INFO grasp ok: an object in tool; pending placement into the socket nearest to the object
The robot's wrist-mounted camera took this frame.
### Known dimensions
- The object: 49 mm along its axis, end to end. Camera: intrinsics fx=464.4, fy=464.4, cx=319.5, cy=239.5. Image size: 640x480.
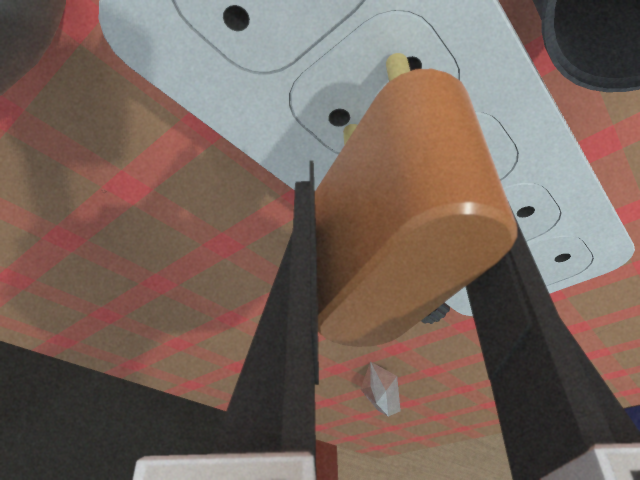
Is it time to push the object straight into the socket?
Not yet. Roll the object 24 degrees clockwise, as seen from its rear end. Then slide it straight in.

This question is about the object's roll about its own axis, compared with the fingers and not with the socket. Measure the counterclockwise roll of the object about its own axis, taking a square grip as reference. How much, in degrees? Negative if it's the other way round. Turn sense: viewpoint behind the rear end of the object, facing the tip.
-26
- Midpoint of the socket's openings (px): x=372, y=93
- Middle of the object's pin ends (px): x=372, y=98
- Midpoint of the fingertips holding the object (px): x=387, y=195
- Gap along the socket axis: 1.2 mm
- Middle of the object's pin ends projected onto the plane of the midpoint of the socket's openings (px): x=372, y=94
